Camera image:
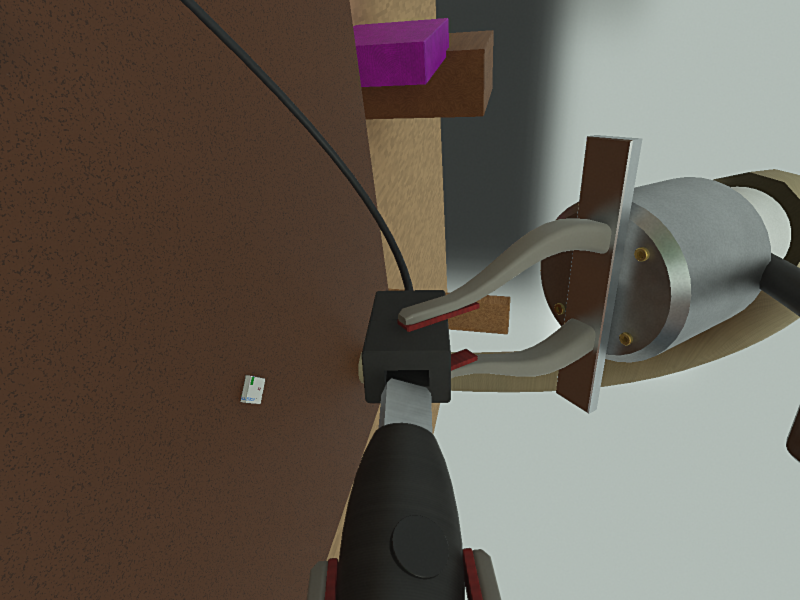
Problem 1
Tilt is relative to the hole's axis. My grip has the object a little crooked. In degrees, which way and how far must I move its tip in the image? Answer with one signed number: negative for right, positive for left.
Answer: -2°
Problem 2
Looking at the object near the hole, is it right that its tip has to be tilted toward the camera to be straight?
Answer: No
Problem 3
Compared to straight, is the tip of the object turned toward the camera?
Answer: Yes
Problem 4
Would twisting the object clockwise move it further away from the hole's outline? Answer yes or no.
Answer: Yes
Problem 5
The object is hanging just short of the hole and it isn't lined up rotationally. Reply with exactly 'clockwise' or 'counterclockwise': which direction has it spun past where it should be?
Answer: clockwise
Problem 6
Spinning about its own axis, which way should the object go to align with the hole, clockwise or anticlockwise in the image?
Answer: It should go anticlockwise.
